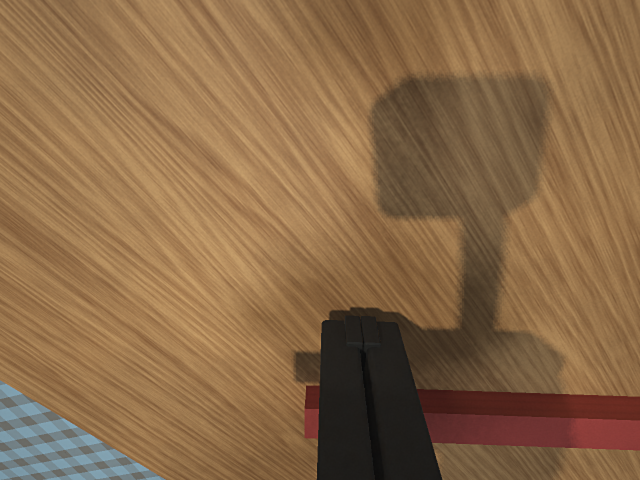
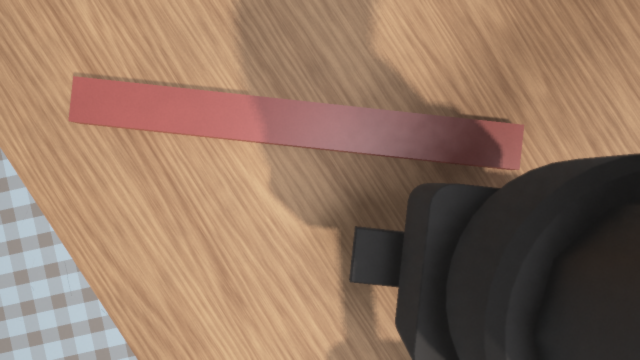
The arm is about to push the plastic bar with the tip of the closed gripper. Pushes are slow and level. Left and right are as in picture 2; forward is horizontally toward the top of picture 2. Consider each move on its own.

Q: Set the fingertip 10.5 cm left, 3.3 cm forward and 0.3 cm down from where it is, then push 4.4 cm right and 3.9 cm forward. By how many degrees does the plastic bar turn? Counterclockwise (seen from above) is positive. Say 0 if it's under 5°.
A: -11

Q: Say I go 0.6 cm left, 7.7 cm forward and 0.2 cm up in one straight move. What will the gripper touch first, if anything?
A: The plastic bar

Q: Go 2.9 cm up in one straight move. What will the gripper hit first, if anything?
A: Nothing

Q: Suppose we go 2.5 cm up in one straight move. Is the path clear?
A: Yes.

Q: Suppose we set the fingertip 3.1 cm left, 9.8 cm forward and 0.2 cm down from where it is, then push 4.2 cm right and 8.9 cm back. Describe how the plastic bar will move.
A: It slides, and turns clockwise by about 25° (seen from above).

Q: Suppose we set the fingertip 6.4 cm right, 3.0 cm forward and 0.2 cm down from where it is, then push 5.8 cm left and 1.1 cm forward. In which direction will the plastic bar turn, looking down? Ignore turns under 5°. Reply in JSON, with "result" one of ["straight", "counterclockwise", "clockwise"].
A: {"result": "straight"}

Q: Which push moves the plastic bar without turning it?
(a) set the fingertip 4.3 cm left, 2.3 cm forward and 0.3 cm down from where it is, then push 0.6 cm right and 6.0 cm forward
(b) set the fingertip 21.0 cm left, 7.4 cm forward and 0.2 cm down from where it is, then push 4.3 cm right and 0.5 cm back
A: (b)

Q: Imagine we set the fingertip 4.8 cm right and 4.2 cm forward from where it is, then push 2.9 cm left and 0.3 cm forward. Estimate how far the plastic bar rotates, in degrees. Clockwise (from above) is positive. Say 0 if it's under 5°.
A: 0
